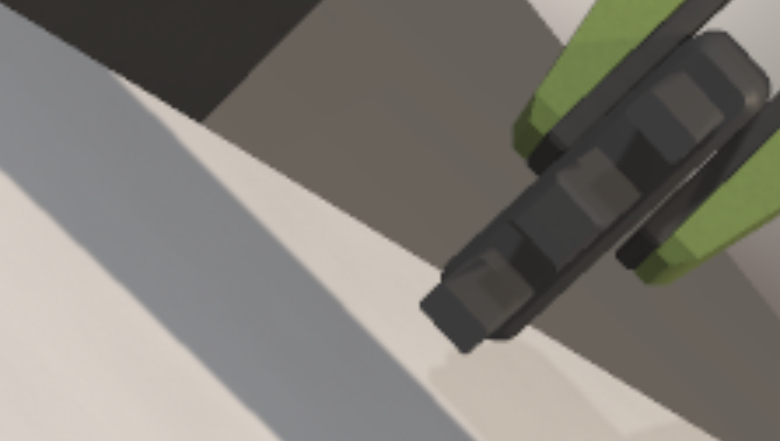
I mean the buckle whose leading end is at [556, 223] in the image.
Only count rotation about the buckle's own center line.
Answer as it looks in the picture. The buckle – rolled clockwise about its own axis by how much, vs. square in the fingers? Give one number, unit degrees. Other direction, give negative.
2
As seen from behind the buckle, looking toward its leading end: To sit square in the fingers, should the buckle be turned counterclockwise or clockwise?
clockwise
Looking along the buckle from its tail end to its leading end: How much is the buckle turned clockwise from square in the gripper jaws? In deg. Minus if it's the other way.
-2
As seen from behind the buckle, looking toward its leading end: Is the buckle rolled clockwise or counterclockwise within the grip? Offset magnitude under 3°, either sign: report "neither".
neither
